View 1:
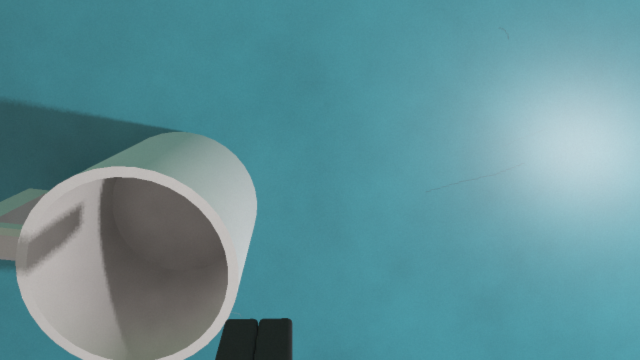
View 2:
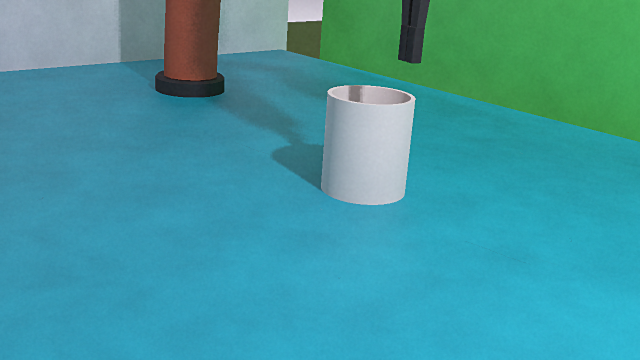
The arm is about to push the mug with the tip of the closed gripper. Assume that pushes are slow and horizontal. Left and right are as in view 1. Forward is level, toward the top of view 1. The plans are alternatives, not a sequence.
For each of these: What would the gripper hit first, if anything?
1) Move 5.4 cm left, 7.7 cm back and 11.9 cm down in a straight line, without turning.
The mug
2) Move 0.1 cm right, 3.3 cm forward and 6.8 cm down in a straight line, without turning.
Nothing
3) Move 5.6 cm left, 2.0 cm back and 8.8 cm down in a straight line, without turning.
The mug
